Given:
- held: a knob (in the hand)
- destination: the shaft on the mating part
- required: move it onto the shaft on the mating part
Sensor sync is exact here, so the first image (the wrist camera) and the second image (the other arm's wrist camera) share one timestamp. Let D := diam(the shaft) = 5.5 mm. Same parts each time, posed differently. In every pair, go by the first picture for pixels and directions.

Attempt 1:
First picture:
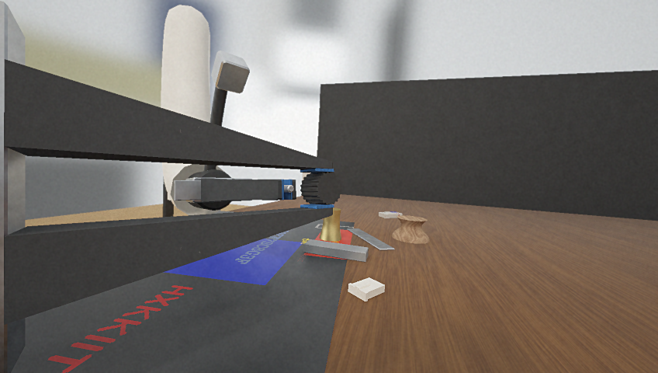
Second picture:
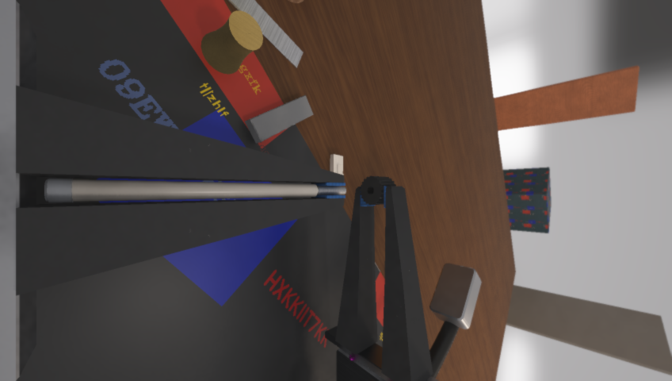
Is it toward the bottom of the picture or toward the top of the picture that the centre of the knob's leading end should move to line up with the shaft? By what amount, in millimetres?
0 mm

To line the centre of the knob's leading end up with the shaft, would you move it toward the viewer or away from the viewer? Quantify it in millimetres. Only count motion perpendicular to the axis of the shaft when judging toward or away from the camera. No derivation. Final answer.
0 mm

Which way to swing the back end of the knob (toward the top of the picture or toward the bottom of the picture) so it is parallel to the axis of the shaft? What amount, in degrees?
0°

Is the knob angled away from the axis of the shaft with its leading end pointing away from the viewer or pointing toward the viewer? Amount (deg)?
0°

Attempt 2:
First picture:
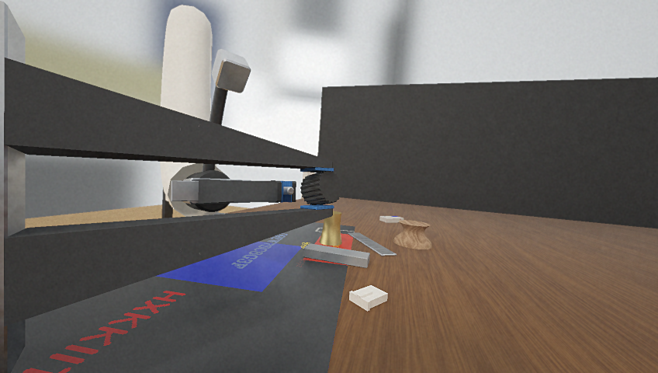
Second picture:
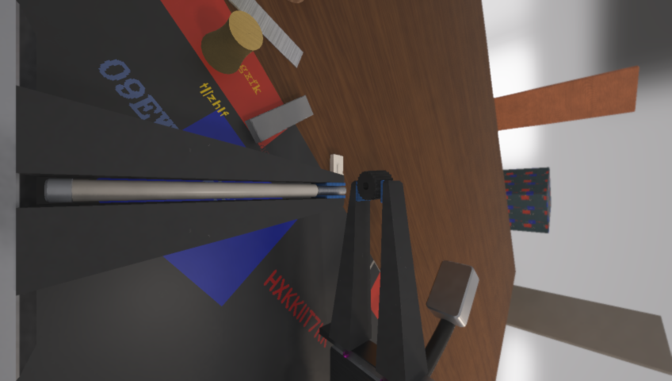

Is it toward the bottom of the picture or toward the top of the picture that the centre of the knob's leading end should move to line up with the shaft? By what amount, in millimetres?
0 mm

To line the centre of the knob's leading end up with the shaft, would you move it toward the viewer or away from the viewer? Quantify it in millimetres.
3 mm toward

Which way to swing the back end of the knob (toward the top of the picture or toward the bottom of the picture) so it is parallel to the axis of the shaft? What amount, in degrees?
9° down

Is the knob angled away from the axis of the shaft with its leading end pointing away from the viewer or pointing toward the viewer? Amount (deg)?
5° toward

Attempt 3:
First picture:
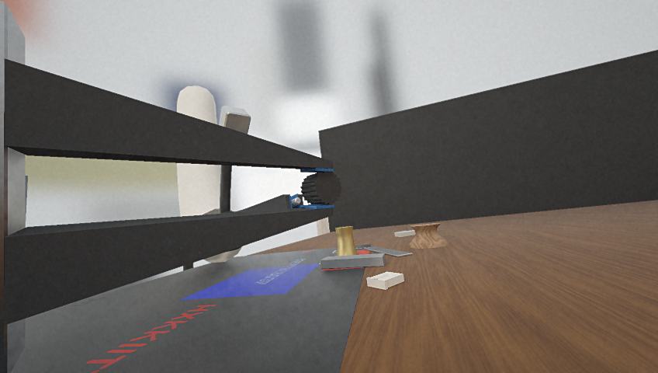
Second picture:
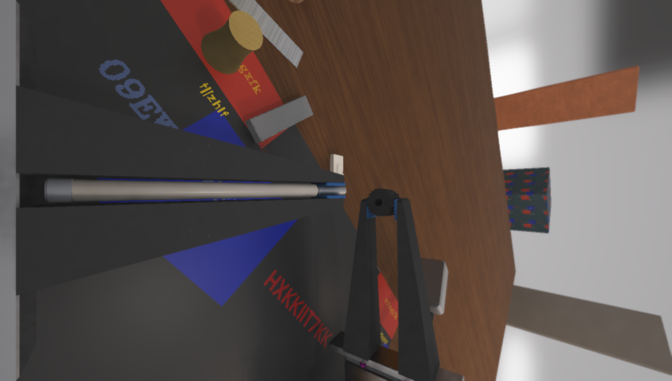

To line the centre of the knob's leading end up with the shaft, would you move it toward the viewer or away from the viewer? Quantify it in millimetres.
8 mm away

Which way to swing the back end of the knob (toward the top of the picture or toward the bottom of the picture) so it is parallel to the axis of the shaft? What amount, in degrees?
9° up

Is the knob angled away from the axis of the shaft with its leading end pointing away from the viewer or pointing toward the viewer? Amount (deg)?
6° away

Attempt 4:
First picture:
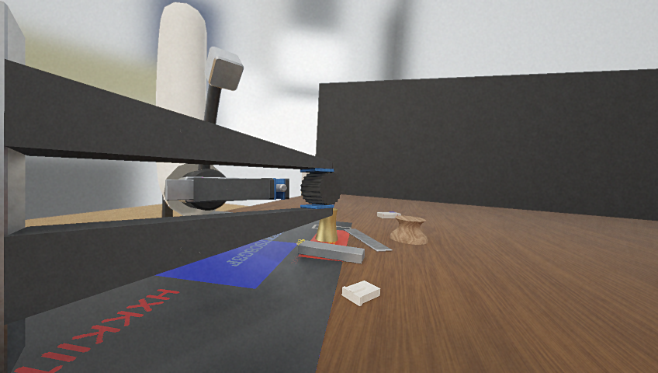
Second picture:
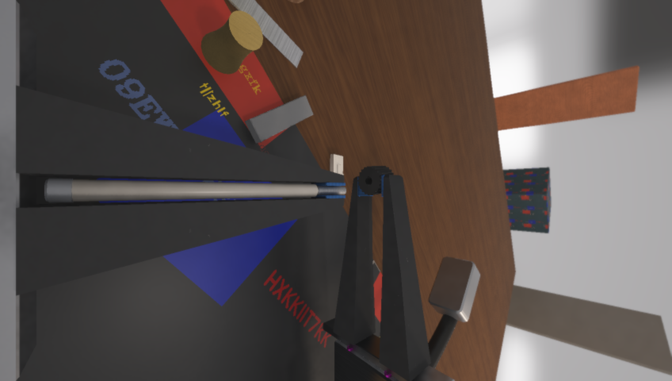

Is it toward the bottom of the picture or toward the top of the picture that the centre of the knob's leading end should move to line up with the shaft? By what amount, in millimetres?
0 mm

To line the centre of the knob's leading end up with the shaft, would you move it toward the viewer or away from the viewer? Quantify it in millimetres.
7 mm toward

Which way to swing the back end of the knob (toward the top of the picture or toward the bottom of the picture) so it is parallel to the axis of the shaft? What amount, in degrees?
2° up

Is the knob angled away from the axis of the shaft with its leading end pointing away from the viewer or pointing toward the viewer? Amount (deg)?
5° toward

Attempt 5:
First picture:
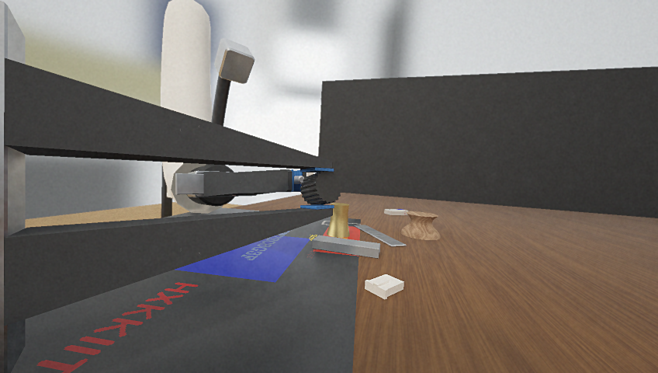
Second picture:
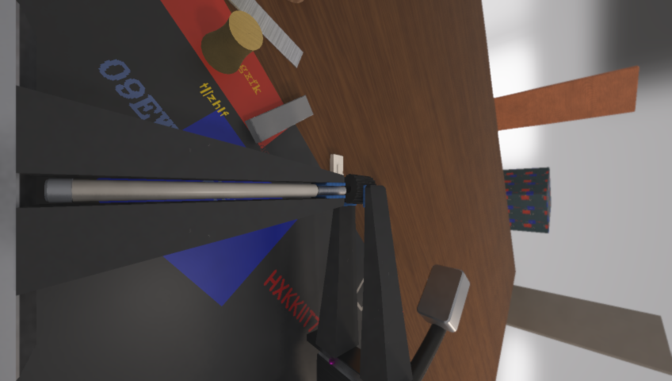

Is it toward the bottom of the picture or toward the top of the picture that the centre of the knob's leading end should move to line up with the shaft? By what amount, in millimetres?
7 mm up

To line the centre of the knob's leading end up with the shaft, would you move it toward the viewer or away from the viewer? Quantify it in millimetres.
1 mm toward

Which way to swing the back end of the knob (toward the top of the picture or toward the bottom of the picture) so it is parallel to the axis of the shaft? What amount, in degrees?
8° down

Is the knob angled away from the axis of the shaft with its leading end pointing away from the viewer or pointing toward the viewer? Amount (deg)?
4° away

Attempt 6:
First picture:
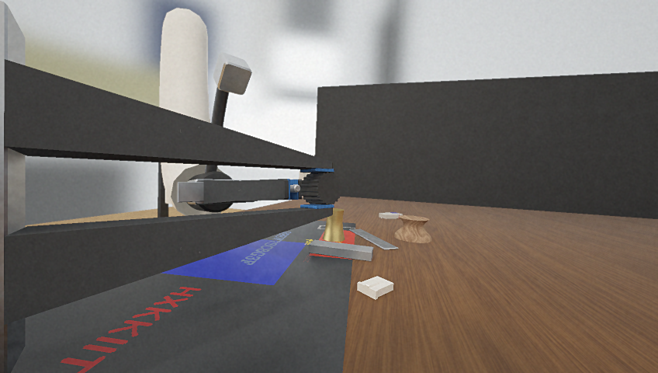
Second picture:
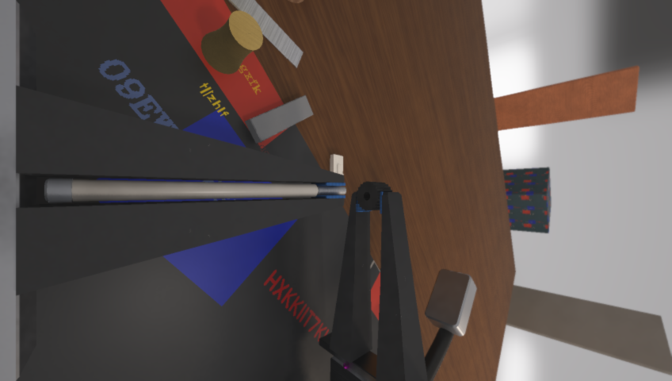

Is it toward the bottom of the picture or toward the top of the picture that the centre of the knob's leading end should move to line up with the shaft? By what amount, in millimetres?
0 mm

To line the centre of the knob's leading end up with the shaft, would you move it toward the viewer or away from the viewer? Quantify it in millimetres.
4 mm away

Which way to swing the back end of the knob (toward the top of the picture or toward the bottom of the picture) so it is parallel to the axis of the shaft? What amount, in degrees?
1° up

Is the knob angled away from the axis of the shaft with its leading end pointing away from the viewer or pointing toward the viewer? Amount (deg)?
1° away
